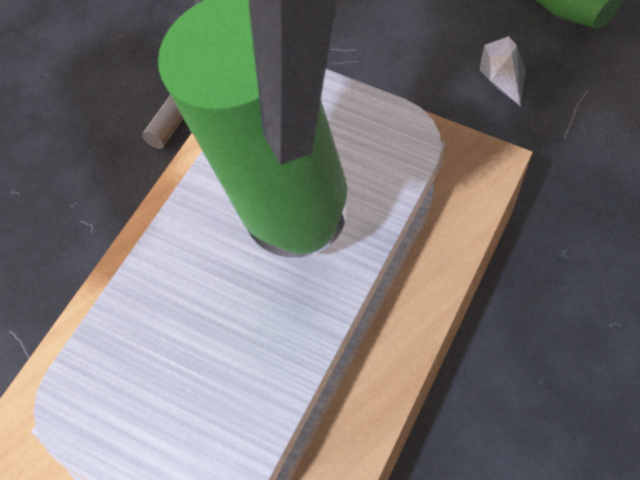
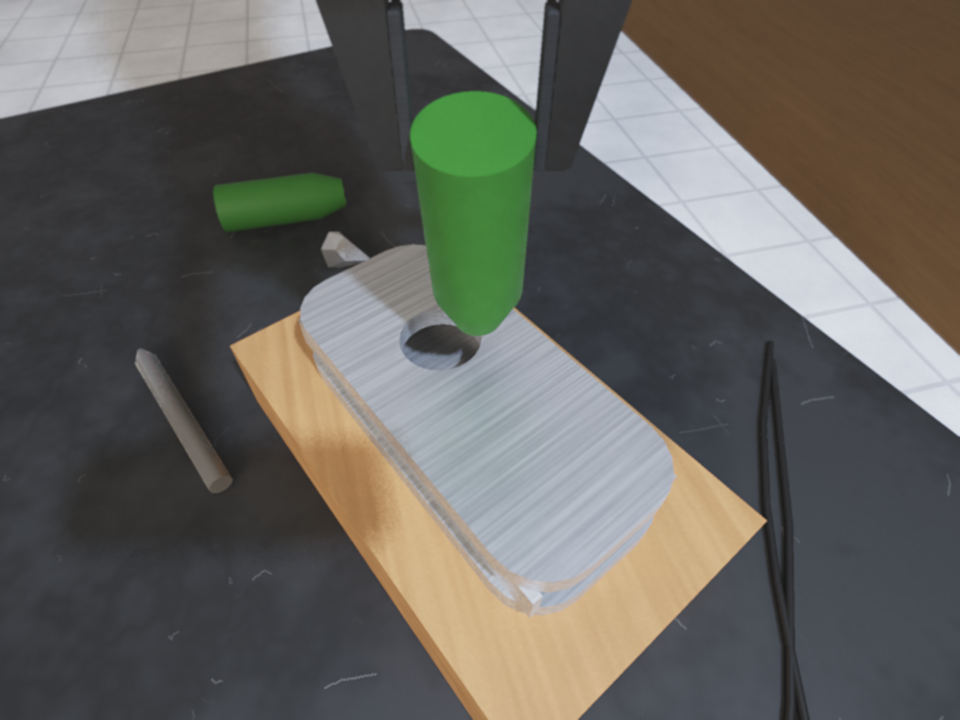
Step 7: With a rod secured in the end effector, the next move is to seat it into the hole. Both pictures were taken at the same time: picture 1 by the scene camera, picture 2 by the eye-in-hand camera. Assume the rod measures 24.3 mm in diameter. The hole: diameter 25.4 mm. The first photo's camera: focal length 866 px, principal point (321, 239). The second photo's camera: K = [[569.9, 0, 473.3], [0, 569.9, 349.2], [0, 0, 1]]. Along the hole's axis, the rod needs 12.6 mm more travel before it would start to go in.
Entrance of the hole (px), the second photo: (440, 338)
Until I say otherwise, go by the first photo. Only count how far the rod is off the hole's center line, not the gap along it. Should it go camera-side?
No.
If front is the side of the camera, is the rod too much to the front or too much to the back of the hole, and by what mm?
Too much to the front, 11.6 mm.
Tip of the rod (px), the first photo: (305, 226)
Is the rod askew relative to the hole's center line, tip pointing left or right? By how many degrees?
Right, 10 deg
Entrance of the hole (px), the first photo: (295, 213)
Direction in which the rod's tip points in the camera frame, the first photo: [0.18, 0.45, 0.88]
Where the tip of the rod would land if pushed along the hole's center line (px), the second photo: (477, 343)
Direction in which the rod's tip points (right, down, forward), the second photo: [0.02, 0.50, 0.87]
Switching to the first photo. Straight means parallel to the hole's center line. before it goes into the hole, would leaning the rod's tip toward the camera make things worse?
no
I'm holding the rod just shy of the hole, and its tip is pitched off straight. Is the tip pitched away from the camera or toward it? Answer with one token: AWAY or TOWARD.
AWAY
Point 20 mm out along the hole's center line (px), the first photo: (292, 167)
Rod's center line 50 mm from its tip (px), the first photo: (249, 98)
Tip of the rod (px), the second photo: (478, 314)
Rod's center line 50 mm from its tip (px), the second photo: (474, 186)
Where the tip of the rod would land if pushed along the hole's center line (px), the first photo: (306, 253)
